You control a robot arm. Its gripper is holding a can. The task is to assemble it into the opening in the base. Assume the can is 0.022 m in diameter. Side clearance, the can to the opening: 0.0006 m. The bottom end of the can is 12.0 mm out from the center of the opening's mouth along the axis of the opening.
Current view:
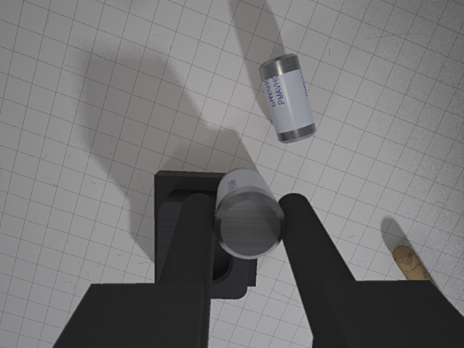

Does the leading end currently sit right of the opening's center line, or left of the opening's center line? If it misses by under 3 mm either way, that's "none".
right

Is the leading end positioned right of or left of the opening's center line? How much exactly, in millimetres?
right, 16.1 mm

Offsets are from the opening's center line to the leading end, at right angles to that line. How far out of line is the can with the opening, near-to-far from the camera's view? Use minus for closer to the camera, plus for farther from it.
-41.8 mm

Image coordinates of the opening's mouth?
(207, 262)

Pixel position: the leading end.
(242, 190)

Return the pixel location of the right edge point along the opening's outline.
(229, 262)

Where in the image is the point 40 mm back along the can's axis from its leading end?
(249, 222)

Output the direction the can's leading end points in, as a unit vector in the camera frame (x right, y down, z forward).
[-0.02, -0.20, 0.98]

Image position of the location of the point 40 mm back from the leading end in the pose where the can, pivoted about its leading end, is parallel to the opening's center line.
(249, 222)

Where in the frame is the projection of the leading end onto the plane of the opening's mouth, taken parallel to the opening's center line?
(241, 184)
